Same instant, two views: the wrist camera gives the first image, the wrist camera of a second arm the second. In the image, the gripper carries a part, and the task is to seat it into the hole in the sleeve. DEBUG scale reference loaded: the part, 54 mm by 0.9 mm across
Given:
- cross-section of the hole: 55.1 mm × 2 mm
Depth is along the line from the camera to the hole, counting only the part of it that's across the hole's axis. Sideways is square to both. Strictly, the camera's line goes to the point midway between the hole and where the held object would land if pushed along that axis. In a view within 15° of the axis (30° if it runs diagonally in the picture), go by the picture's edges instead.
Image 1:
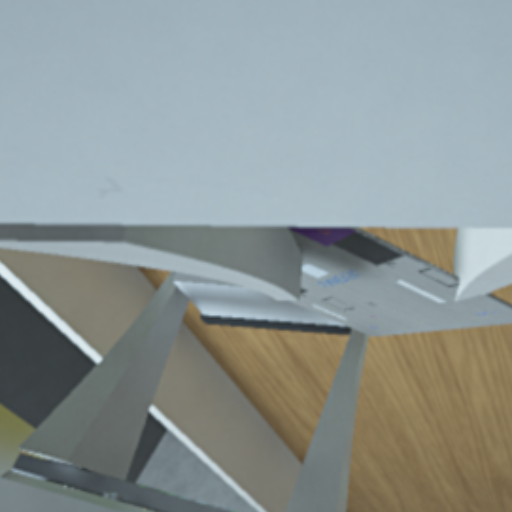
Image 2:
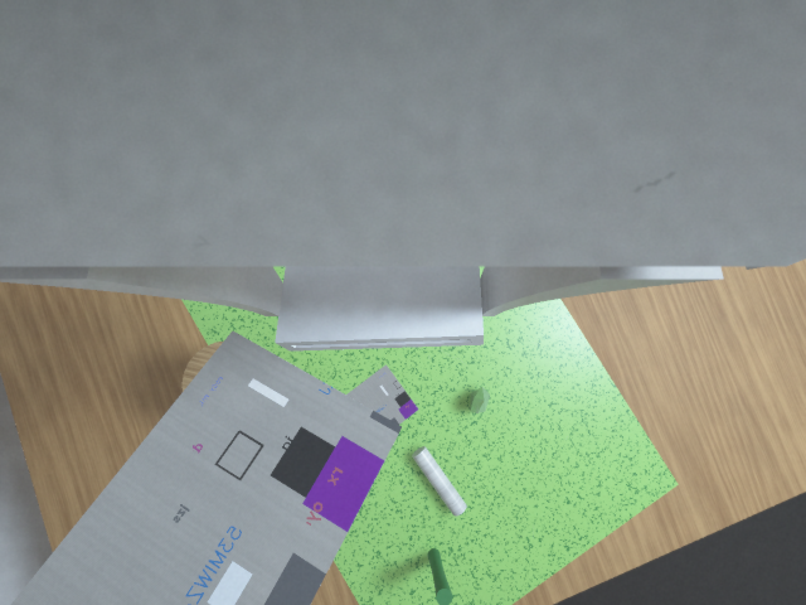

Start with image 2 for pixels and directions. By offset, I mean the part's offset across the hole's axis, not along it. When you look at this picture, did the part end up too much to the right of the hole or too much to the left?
left

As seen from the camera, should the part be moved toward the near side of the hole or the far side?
far

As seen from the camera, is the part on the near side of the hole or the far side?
near

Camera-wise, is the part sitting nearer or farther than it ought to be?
nearer

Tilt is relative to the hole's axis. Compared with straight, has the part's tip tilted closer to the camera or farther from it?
Farther from the camera.

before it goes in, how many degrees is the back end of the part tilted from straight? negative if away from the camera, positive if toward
+2.7°

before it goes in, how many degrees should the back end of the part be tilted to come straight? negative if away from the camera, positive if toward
-2.7°

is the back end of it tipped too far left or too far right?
left

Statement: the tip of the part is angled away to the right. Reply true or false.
true
